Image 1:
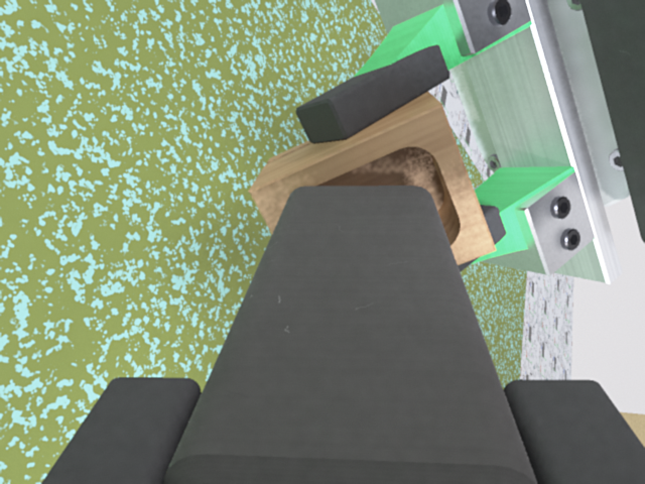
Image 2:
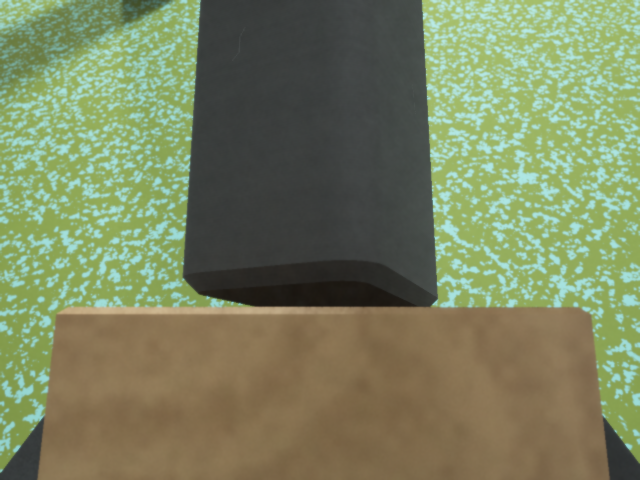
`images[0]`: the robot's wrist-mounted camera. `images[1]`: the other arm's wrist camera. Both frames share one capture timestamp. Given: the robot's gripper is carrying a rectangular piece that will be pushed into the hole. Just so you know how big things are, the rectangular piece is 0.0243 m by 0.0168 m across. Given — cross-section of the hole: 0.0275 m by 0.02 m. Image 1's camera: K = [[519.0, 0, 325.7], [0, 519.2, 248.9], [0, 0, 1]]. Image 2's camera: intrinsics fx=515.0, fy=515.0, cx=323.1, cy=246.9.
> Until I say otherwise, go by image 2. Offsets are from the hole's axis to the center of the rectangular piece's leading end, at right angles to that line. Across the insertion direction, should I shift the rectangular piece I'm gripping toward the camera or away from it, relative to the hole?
I should shift it toward the camera.
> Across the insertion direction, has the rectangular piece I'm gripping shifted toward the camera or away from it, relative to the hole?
It has shifted away from the camera.
